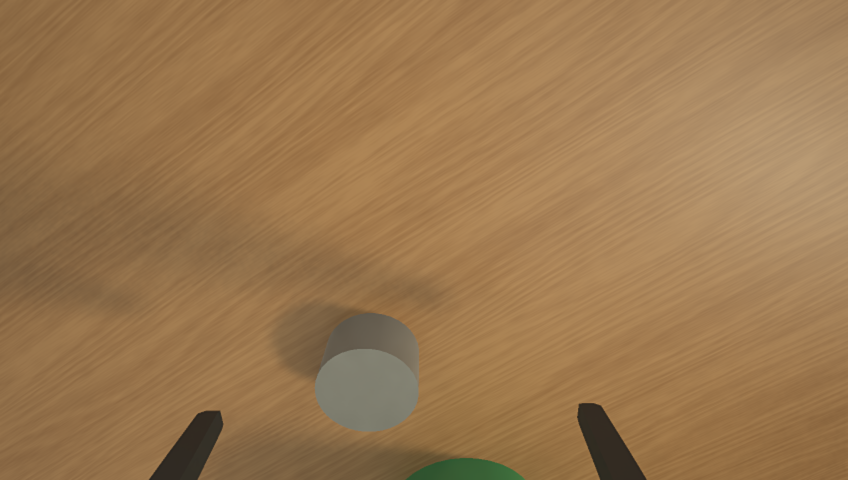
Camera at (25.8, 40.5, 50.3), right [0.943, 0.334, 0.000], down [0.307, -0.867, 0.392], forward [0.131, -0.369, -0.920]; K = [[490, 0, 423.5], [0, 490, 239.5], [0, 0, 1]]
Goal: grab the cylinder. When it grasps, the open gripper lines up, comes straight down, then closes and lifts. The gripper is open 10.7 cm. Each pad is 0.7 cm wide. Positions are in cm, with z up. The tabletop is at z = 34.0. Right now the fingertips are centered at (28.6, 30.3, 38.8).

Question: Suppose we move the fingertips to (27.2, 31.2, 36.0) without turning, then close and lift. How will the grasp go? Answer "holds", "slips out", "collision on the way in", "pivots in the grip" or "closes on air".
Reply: closes on air

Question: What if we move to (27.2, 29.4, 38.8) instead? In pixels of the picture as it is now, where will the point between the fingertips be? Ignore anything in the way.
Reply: (345, 423)

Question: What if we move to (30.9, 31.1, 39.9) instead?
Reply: (483, 440)

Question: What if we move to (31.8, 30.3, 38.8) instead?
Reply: (495, 440)
